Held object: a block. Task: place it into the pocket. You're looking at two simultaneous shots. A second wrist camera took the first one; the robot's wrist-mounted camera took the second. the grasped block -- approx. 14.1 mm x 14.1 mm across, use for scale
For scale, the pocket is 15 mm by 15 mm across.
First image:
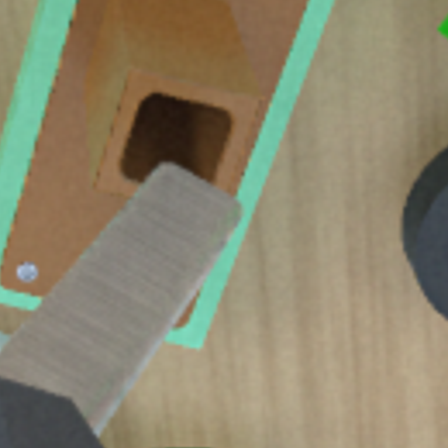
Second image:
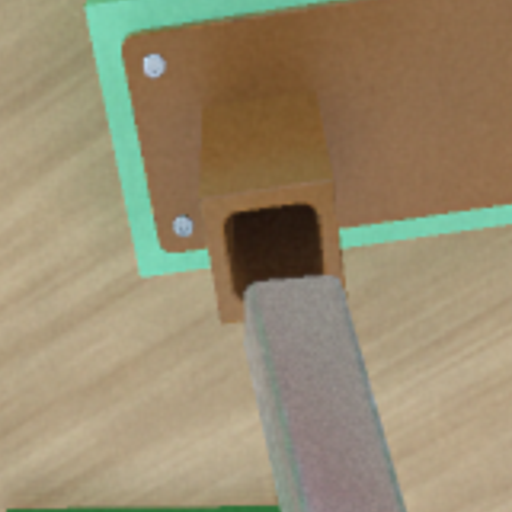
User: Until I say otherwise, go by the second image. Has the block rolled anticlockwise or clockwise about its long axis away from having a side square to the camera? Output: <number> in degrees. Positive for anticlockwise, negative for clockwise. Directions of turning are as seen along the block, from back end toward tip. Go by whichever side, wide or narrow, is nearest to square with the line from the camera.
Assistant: -13.0
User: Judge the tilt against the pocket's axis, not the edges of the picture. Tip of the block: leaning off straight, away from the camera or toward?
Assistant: Toward
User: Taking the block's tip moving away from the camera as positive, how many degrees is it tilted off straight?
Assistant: -20.9°
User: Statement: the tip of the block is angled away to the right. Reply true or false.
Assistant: false
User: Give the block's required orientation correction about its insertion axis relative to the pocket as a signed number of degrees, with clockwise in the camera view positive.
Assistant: -7.8°
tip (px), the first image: [184, 219]
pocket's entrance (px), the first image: [175, 145]
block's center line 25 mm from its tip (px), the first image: [127, 293]
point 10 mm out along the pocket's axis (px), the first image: [180, 170]
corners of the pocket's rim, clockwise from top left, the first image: [143, 90], [237, 113], [206, 199], [115, 177]
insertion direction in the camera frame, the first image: [0.10, -0.51, 0.85]
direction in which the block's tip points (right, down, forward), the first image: [0.46, -0.47, 0.75]
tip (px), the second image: [291, 314]
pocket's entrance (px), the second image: [275, 254]
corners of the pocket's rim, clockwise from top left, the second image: [221, 215], [316, 201], [327, 292], [236, 305]
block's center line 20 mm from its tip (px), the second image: [317, 415]
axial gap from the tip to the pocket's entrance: 24.1 mm
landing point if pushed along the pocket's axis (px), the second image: [285, 254]
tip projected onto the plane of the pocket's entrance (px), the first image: [171, 155]
